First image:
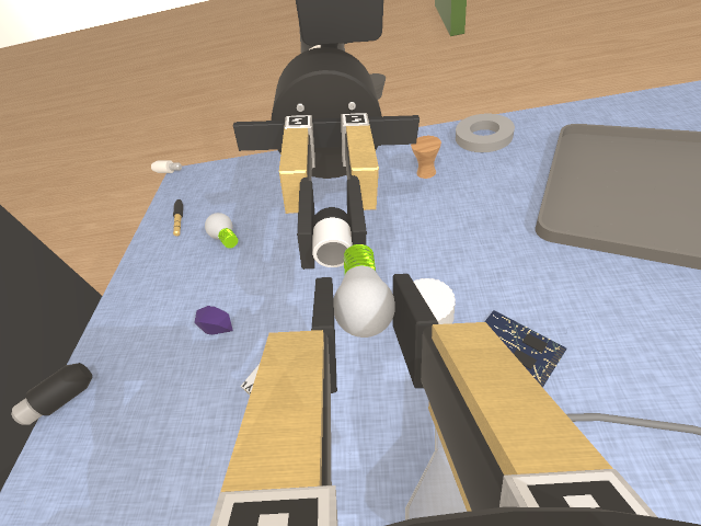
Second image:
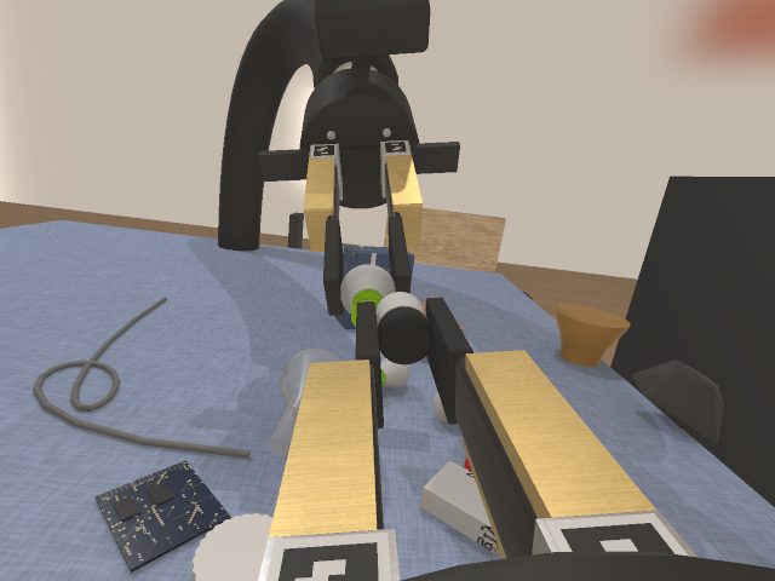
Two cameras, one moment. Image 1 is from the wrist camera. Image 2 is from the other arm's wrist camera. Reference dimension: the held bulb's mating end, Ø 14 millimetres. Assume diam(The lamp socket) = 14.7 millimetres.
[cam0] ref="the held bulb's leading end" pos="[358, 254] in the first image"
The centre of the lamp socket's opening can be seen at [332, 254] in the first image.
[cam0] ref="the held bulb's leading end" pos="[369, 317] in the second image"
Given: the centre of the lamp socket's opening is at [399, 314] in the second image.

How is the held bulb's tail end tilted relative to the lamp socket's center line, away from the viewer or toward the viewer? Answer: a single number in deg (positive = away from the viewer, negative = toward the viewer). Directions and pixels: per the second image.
+0.1
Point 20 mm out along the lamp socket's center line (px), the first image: [334, 287]
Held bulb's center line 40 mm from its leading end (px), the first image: [366, 327]
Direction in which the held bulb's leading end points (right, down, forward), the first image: [-0.04, -0.73, 0.69]
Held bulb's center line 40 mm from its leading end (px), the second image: [367, 285]
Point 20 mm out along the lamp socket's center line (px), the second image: [395, 296]
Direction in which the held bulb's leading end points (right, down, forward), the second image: [0.04, 0.34, -0.94]
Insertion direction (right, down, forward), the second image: [0.04, 0.34, -0.94]
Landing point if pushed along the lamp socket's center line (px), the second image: [369, 317]
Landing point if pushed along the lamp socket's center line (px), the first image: [358, 253]
